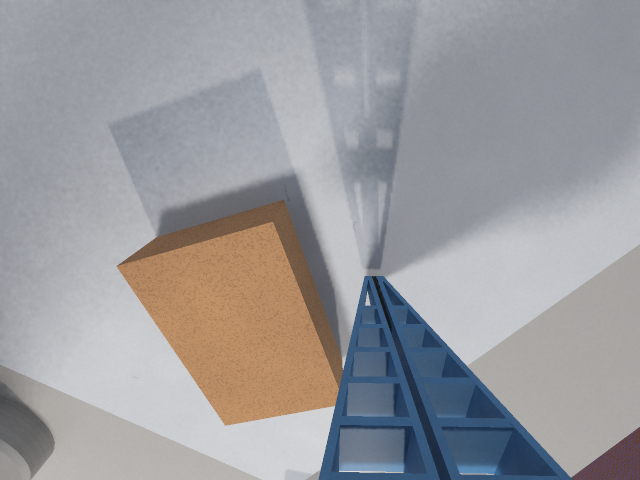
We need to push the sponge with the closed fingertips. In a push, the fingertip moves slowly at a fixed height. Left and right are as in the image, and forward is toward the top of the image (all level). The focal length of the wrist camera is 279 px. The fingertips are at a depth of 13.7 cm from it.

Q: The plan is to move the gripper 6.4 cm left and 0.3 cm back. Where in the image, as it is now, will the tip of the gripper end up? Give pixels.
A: [244, 284]

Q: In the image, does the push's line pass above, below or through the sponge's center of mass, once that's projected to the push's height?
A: Above it

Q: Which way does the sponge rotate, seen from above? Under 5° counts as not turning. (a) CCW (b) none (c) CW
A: a
